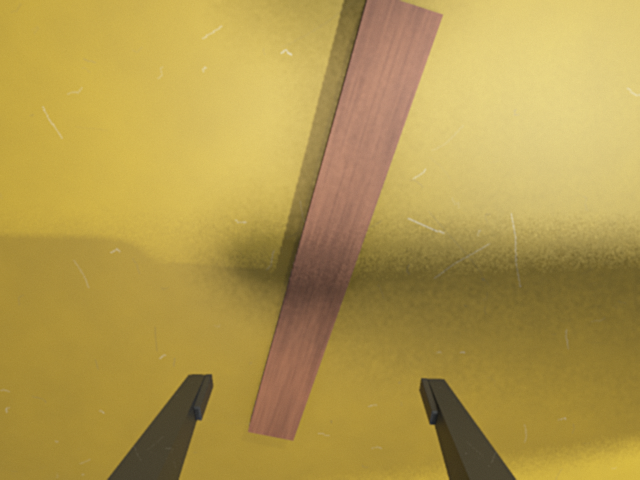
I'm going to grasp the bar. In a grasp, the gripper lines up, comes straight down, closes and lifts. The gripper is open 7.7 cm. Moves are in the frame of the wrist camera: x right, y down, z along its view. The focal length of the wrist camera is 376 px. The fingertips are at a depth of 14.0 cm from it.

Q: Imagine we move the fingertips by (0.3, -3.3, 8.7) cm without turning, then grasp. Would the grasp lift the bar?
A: Yes

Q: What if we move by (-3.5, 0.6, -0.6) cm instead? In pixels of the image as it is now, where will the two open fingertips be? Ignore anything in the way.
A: (110, 402) and (326, 406)

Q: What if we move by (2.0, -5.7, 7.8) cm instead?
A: (286, 231) and (419, 234)

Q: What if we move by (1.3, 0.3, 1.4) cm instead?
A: (254, 373) and (443, 377)

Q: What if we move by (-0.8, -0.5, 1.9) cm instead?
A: (207, 351) and (390, 354)
